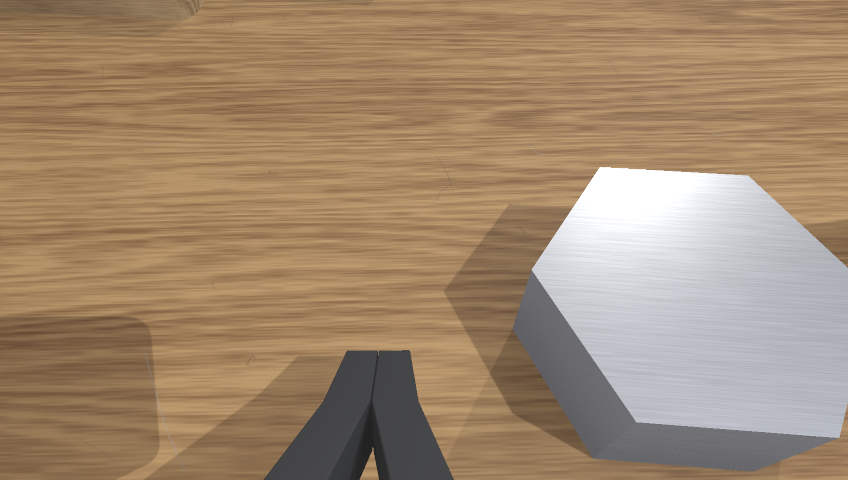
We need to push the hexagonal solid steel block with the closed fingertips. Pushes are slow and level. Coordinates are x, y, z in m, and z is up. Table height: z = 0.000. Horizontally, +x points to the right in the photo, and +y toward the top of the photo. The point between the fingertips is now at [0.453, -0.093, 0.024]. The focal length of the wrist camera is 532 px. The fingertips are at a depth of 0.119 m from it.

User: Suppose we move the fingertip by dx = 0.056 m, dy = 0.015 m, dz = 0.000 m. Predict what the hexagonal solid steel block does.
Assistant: It slides along with almost no turn.

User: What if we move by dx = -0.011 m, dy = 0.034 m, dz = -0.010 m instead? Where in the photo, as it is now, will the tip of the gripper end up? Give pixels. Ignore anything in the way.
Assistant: [347, 267]

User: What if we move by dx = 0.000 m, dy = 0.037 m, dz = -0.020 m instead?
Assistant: [389, 277]
